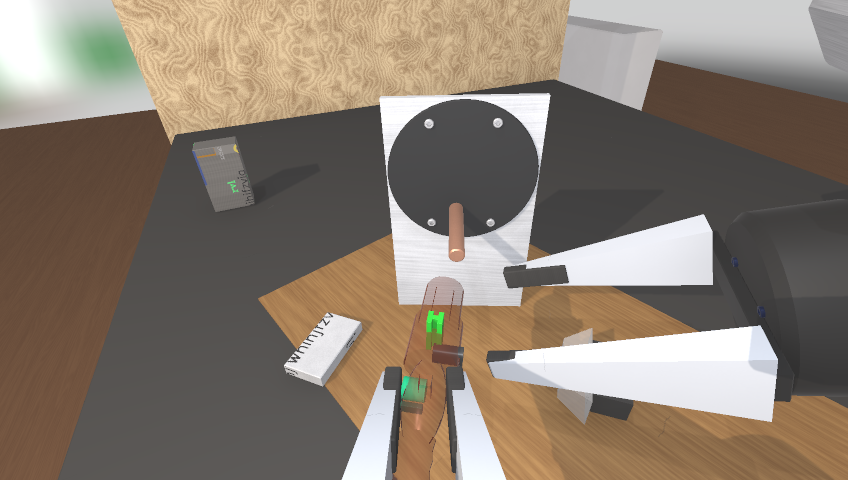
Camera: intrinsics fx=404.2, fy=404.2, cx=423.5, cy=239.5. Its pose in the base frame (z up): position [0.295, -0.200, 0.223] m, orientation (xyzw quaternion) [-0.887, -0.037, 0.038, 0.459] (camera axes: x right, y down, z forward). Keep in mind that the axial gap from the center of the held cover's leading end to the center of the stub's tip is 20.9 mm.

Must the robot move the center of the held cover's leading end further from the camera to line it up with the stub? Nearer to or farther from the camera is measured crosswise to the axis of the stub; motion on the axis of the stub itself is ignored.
no
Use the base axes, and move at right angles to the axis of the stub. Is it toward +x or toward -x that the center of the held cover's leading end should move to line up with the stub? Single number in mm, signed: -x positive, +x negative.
-6.1
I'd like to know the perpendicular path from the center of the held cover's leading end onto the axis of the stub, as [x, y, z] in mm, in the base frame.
[6.1, 0.3, 6.1]
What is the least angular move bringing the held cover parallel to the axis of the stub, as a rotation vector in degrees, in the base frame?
[0, 0, 7]
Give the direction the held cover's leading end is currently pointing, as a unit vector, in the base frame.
[0.07, 1.00, 0.00]
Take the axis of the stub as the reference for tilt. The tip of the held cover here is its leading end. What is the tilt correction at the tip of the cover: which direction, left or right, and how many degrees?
Left, 7°
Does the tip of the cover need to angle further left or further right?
Further left
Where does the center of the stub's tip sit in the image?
(456, 256)
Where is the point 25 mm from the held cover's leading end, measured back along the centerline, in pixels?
(438, 327)
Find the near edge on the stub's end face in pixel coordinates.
(456, 250)
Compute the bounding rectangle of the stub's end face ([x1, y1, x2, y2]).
[449, 250, 463, 261]
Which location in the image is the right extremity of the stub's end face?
(463, 256)
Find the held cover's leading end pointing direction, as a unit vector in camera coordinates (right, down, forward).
[0.17, -0.58, 0.80]
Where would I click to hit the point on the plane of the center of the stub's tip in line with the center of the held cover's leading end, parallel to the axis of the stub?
(445, 264)
